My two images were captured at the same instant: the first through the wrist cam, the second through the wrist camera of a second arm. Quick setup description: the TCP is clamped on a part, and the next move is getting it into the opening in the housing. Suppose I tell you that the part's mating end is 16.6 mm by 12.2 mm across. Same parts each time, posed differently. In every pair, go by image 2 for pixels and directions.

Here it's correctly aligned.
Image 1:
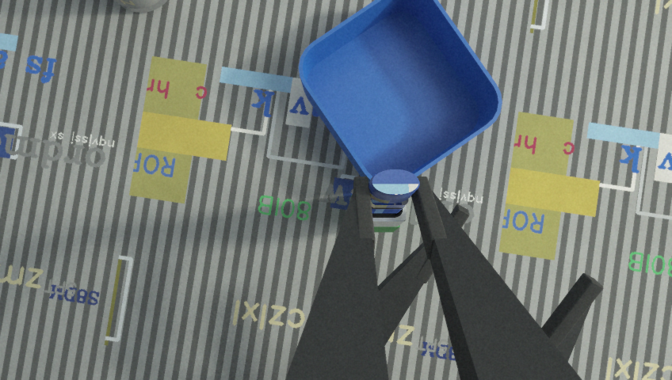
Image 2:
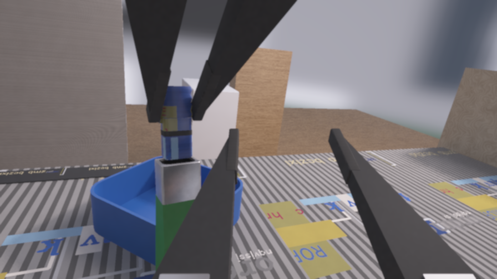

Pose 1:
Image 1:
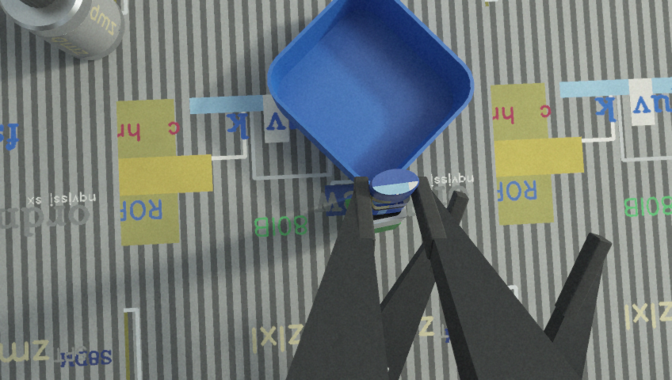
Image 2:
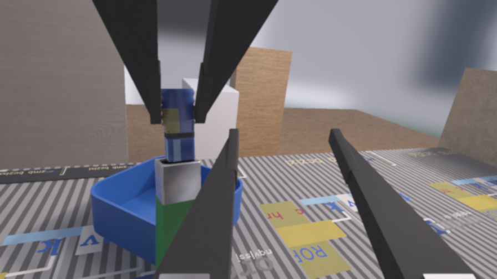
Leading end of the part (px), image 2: (180,158)

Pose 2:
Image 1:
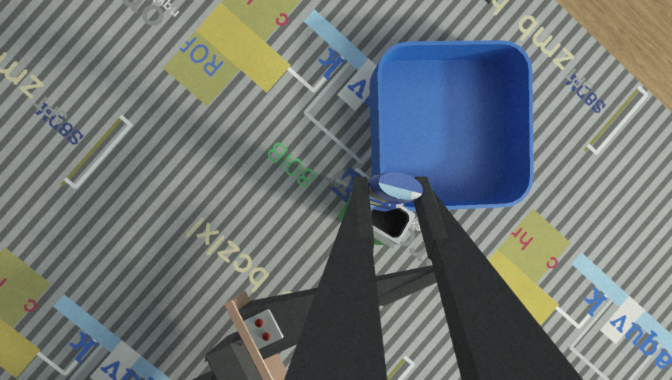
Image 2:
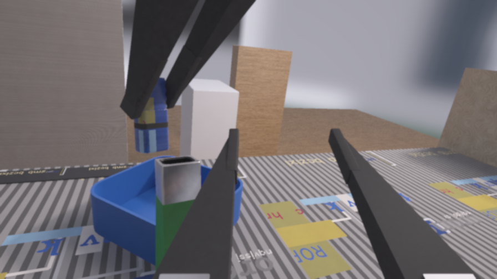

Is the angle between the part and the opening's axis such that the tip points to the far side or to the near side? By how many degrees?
0.0°
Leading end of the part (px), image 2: (152,150)

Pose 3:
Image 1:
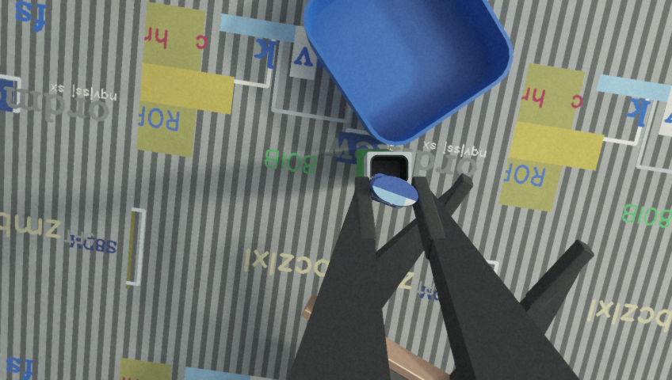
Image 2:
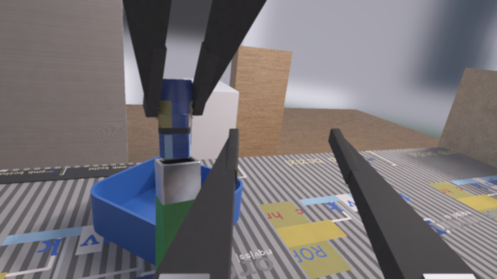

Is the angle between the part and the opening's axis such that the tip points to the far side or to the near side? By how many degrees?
Far side, 1.8°
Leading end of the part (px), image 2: (175,155)

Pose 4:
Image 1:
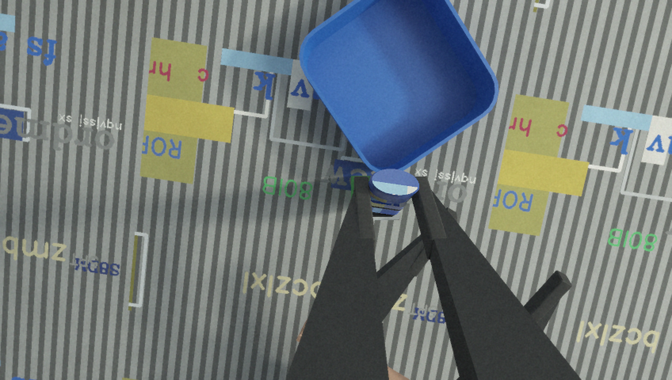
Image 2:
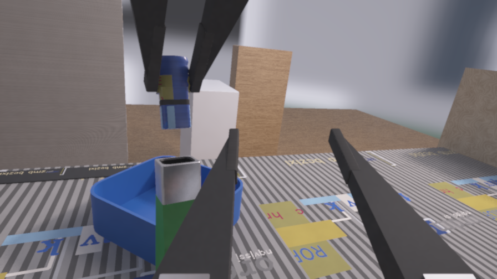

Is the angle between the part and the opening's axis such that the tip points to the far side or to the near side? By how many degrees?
Near side, 8.8°
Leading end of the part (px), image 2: (176,128)

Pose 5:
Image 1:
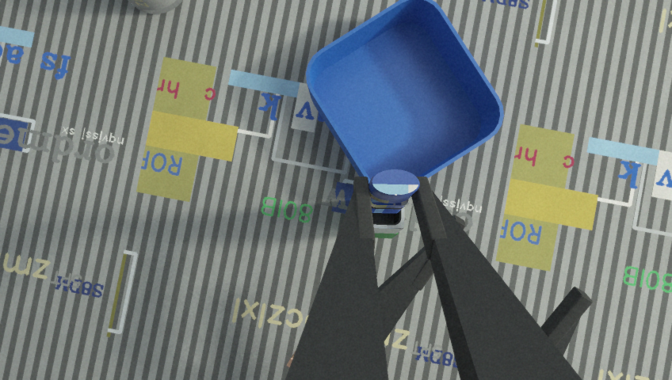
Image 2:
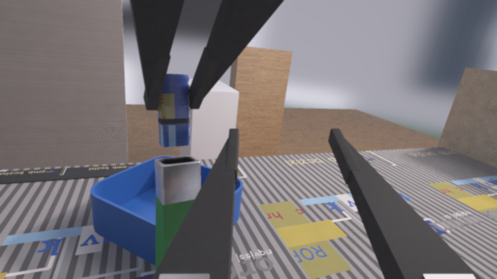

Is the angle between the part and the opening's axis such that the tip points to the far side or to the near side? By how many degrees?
Far side, 0.3°
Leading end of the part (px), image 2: (174,144)
